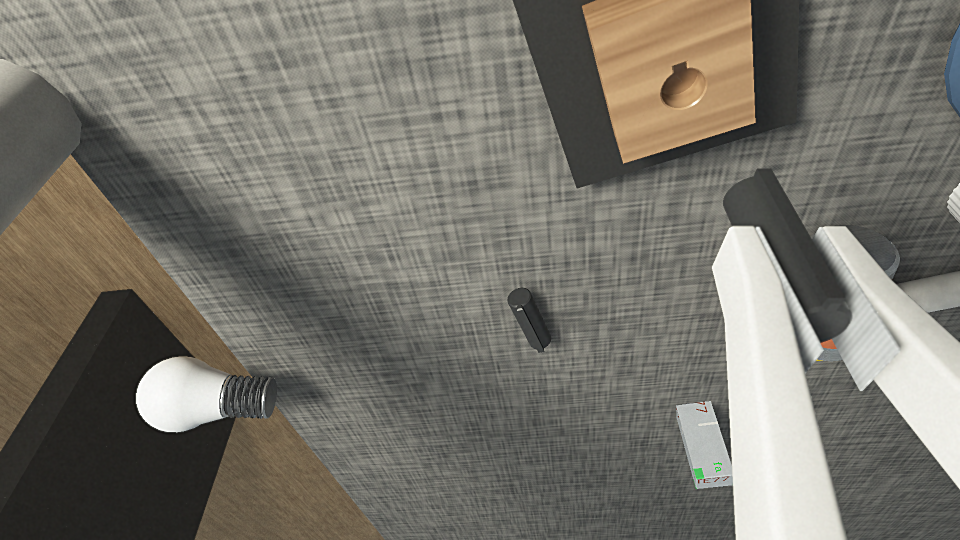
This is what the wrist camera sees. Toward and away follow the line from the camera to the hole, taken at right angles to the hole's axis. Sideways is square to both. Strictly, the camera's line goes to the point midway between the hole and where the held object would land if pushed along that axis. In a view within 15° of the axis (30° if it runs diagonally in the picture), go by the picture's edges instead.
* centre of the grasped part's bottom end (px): (749, 195)
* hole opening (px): (683, 89)
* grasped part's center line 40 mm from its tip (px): (813, 320)
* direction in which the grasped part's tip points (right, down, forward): [0.00, -0.74, 0.67]
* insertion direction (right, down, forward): [0.00, -0.72, 0.69]
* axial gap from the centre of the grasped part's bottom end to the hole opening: 57.3 mm
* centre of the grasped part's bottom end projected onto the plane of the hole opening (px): (690, 84)
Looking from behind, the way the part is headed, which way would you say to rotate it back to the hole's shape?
Counterclockwise.
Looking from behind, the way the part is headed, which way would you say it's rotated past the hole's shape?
Clockwise.
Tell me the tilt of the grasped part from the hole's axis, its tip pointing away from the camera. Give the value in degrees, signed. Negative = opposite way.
-1.0
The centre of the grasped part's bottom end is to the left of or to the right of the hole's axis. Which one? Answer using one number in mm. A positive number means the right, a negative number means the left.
+2.4
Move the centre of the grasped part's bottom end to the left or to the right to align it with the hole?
left
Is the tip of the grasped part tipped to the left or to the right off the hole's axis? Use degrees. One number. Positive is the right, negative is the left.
+1.0
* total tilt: 1.4°
